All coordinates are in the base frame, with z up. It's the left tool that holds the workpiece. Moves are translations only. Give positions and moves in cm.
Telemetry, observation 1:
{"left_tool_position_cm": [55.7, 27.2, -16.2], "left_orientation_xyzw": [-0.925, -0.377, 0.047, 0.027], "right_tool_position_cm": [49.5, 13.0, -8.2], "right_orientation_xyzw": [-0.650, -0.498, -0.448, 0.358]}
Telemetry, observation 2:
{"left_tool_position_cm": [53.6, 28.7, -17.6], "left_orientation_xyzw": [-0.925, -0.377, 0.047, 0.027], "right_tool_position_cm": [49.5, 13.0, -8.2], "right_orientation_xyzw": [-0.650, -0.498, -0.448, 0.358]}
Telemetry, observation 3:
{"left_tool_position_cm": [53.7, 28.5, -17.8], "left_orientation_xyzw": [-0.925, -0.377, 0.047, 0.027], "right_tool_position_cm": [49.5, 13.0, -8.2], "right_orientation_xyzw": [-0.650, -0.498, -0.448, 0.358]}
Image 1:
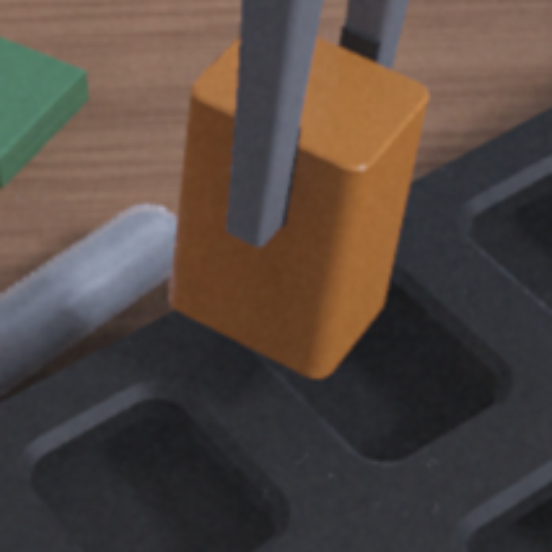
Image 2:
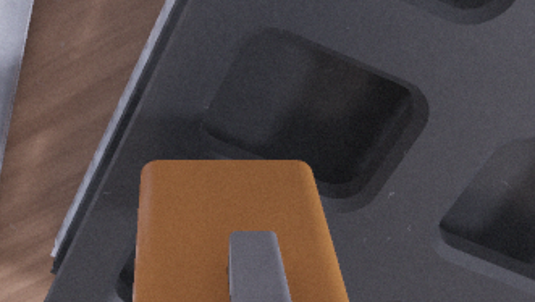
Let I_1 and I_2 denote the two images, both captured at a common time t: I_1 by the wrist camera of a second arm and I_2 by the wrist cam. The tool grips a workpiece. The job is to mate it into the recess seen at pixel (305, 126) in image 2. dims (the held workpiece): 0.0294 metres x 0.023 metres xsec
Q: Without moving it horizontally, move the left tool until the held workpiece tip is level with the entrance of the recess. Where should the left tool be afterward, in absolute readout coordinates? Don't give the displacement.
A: [53.7, 28.5, -19.3]
